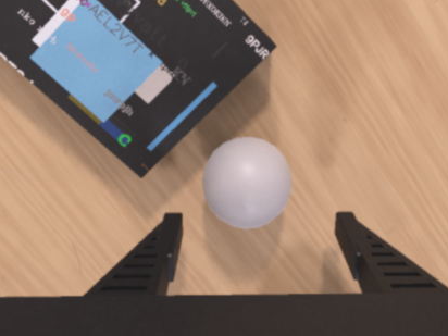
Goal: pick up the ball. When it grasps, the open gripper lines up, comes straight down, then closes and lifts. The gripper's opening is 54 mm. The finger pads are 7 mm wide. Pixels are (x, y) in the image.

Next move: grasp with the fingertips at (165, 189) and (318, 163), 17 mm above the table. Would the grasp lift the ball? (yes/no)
yes
